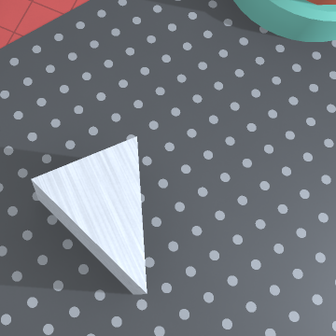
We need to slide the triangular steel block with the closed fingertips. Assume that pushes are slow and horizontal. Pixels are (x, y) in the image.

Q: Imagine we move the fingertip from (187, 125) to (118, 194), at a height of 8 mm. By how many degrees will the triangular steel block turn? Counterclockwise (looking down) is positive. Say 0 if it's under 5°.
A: 40
